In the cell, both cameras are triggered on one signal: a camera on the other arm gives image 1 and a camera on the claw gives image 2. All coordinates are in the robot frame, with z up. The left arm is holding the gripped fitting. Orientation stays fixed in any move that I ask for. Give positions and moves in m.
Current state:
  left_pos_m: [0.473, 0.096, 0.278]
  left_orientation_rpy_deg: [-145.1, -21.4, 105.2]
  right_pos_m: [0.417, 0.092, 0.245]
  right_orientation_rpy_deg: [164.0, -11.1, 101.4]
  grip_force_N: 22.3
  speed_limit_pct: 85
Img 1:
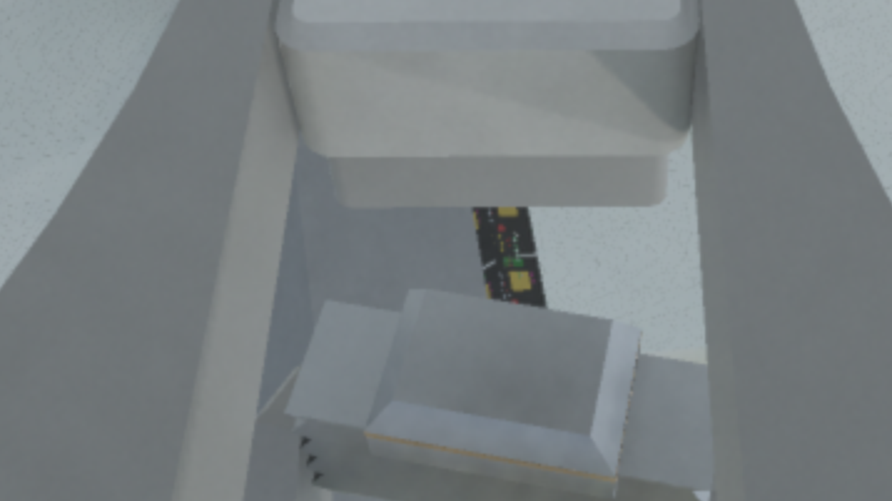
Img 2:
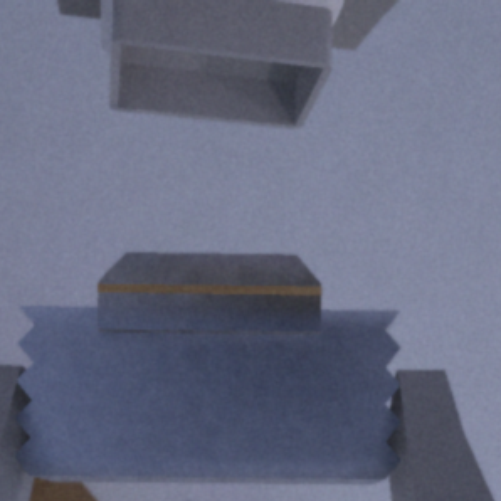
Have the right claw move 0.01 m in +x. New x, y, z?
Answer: [0.427, 0.092, 0.245]

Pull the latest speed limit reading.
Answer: 85%
